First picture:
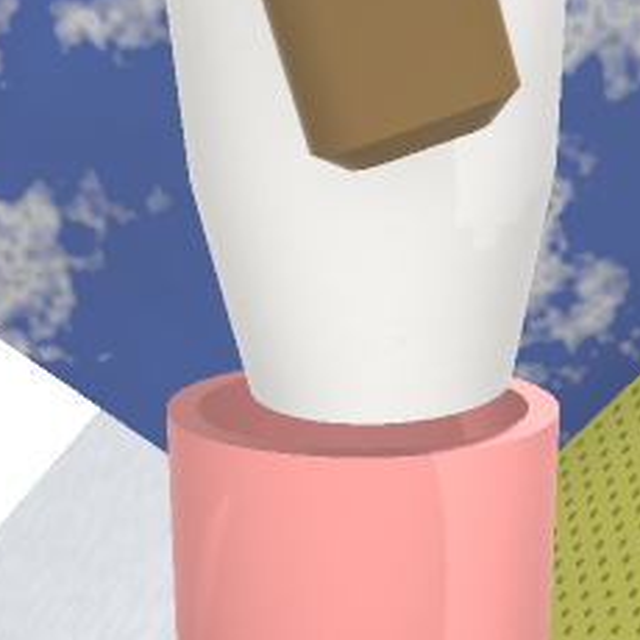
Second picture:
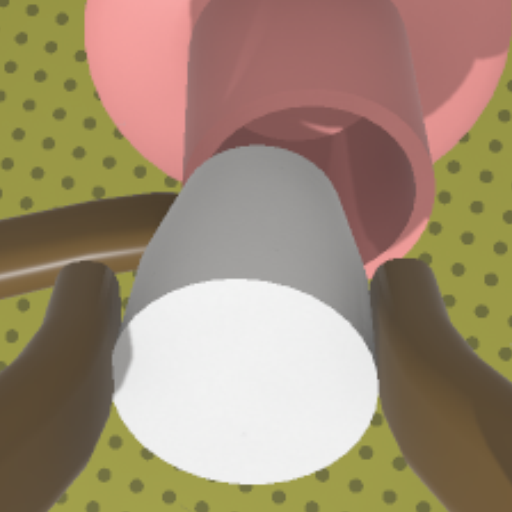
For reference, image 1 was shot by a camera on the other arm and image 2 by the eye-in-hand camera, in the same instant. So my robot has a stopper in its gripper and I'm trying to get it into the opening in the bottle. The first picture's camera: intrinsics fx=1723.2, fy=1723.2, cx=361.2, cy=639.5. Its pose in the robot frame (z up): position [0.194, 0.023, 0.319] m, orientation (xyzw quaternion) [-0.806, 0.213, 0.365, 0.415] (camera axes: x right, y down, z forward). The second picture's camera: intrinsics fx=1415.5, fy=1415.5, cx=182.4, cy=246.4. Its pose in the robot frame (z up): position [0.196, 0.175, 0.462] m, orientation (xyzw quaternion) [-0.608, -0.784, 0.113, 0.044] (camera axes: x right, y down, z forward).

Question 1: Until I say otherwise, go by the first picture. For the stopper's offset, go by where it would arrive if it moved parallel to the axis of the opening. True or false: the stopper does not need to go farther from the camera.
False
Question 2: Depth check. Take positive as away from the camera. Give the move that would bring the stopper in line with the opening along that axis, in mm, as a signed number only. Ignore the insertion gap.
+6.7
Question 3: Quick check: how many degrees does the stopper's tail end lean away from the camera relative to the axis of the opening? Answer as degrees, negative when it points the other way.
-4.5
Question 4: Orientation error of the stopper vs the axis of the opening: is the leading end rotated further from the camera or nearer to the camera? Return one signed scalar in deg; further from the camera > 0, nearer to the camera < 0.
4.5
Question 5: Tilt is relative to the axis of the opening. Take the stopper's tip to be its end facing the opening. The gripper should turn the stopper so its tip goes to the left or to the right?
So the tip goes to the left.
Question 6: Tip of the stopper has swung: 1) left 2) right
2
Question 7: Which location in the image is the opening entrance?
[362, 403]
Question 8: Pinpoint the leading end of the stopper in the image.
[380, 380]
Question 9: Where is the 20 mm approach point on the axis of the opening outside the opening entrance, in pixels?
[362, 179]
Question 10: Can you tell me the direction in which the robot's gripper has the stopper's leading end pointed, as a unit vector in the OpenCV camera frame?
[0.04, 0.89, 0.45]
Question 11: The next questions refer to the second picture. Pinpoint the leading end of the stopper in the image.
[259, 215]
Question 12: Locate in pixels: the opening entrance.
[307, 196]
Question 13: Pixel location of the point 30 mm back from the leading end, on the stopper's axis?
[246, 351]
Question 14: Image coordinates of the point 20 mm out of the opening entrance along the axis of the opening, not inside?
[314, 287]
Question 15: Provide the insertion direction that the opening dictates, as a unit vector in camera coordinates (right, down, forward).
[0.03, -0.62, 0.78]
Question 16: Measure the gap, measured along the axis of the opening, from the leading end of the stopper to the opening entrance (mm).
3.8 mm
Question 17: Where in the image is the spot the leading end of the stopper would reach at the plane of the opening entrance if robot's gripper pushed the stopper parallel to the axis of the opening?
[259, 198]
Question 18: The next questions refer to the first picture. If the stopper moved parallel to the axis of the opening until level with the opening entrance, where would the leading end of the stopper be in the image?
[380, 422]
